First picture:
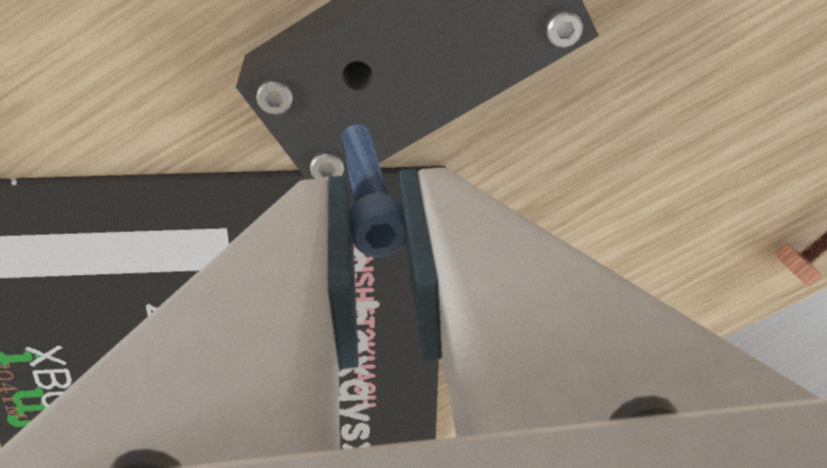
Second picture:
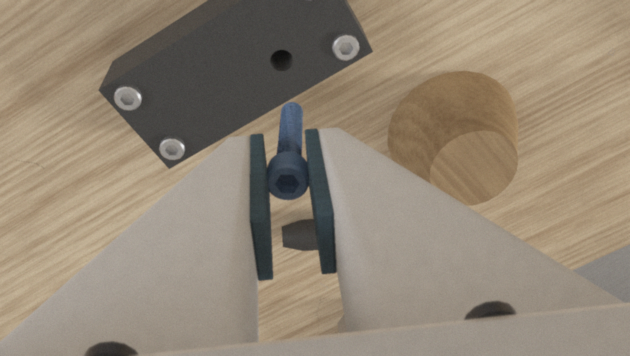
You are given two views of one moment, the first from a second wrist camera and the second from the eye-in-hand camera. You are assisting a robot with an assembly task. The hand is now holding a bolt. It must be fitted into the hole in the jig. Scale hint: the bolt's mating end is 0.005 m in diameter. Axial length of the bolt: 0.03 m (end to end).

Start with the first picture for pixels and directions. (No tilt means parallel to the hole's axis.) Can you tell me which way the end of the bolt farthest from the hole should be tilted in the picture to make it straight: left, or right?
Left
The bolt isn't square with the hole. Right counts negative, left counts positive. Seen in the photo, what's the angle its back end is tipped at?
-4.8°
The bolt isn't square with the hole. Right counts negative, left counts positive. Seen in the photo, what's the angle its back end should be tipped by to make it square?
4.8°
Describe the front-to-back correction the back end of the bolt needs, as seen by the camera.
Leaning toward the camera
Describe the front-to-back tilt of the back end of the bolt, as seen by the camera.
Leaning away from the camera
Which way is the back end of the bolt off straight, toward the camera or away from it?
Away from the camera, by 2.2°.
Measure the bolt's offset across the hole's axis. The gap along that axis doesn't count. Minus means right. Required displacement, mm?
-1.0 mm
